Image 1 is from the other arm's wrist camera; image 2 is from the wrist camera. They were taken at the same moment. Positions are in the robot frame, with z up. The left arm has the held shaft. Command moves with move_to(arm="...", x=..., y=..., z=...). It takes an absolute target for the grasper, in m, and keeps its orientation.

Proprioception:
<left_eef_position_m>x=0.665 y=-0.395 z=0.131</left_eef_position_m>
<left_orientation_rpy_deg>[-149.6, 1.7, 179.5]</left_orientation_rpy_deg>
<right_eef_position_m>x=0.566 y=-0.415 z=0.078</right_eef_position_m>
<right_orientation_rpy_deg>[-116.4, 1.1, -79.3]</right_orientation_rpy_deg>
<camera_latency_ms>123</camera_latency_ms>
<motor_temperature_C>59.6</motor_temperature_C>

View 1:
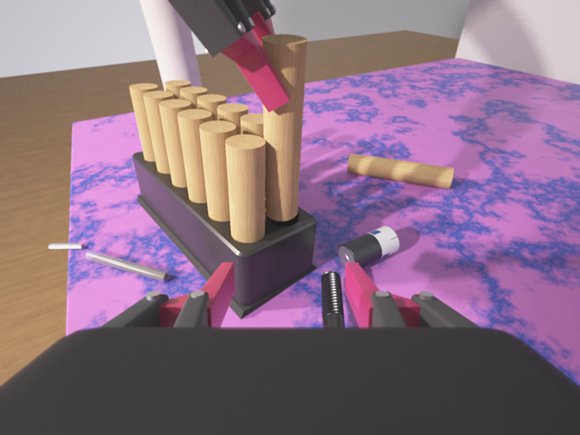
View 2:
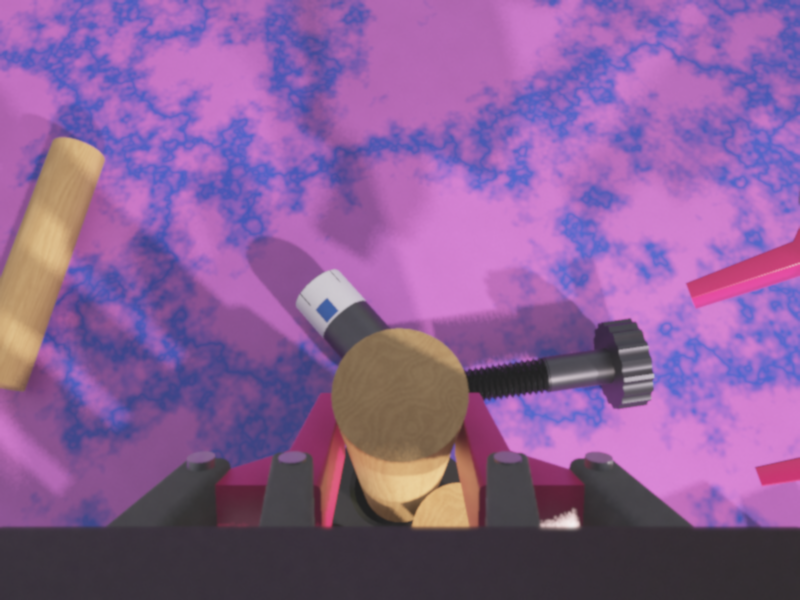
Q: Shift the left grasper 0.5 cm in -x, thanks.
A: move_to(arm="left", x=0.660, y=-0.395, z=0.131)
